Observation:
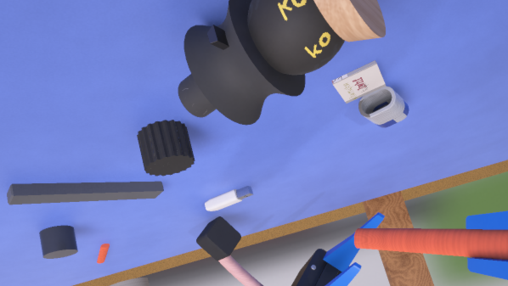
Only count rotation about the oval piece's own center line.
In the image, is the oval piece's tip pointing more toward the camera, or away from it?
Away

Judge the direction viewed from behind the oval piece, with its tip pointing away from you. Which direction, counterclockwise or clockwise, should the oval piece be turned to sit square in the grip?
Counterclockwise

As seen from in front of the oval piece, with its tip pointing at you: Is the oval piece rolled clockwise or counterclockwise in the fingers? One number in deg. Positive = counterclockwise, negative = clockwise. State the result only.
7

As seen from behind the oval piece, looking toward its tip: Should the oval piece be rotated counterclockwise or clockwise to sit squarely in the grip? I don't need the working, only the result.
Counterclockwise
